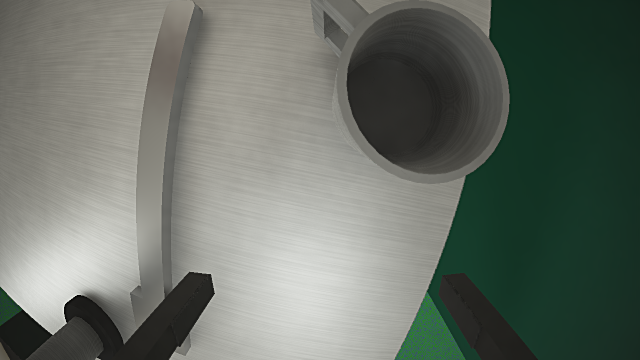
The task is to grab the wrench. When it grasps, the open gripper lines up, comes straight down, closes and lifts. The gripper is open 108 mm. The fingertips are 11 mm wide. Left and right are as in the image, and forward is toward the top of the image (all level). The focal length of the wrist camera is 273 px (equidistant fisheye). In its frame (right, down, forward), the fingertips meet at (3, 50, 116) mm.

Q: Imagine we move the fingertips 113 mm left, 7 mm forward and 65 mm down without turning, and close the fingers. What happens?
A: It's held firmly, and lifts cleanly.

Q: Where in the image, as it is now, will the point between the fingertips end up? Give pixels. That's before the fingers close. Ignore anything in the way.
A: (174, 221)
